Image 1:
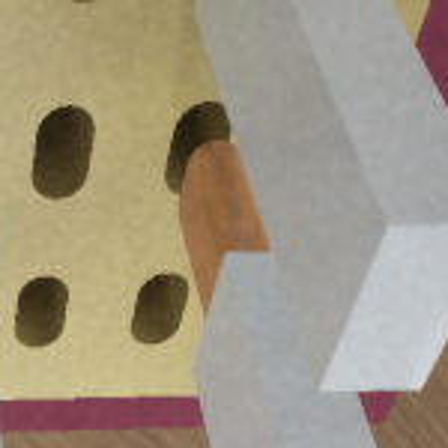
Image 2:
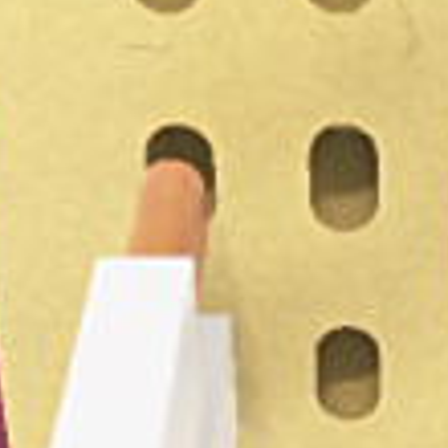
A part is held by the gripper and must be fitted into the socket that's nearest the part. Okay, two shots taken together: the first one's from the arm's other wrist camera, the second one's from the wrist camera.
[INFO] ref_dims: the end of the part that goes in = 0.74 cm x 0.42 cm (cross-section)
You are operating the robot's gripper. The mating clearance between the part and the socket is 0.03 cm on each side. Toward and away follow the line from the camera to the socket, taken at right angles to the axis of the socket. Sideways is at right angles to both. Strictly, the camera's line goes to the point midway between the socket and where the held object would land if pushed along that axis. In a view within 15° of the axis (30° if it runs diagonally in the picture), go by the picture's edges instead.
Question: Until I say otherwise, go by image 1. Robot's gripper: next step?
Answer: It's lined up and straight, so guide it straight in.
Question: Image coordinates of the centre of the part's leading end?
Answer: (207,183)
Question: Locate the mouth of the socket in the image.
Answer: (198,150)
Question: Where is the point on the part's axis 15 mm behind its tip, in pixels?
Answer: (243,304)
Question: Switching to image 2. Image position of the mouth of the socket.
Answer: (180,178)
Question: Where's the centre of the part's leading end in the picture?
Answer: (175,209)
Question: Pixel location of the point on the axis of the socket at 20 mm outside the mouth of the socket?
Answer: (152,327)
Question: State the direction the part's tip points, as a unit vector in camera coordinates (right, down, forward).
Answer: [0.00, -0.64, 0.76]
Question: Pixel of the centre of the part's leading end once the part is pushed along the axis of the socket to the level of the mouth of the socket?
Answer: (180,178)
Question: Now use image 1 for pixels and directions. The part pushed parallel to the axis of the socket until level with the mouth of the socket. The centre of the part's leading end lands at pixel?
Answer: (198,150)
